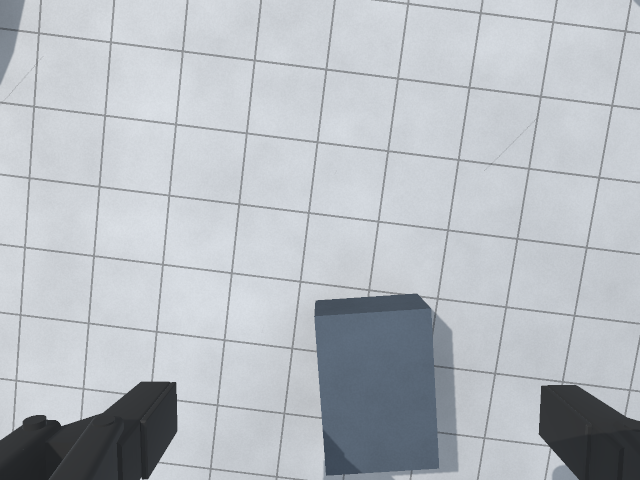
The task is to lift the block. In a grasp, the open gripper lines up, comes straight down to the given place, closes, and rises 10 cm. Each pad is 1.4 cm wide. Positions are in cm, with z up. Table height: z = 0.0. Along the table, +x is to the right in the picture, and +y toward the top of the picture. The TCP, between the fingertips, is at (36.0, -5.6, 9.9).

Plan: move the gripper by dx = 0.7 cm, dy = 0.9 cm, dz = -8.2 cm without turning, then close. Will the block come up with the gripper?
Yes.

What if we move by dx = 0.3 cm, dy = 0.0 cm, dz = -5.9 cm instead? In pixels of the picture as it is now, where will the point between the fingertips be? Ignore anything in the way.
(355, 342)

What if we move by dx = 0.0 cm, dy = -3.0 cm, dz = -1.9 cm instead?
(353, 469)
